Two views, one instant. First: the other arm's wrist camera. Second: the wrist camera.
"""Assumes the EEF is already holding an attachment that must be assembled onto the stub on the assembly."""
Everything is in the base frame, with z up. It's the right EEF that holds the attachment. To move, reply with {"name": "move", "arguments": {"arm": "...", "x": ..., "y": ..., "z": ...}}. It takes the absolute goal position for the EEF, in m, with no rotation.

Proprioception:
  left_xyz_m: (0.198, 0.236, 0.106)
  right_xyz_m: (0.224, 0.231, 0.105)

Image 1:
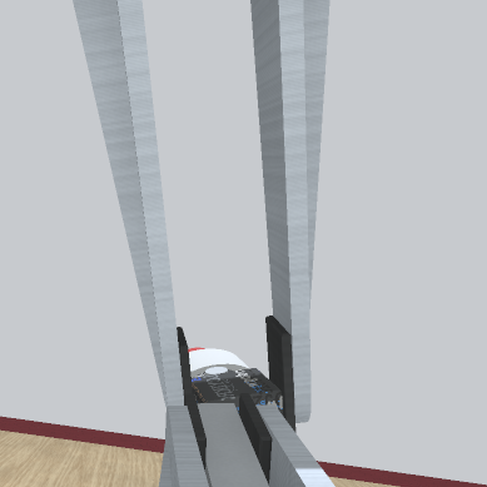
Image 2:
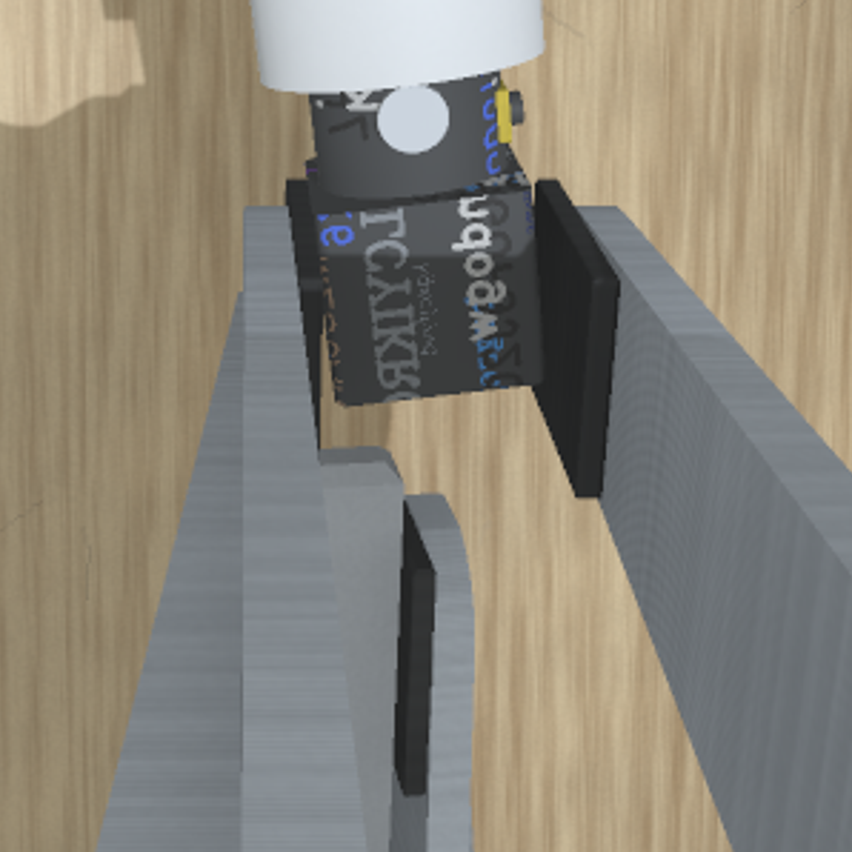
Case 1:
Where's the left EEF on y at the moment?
0.236 m
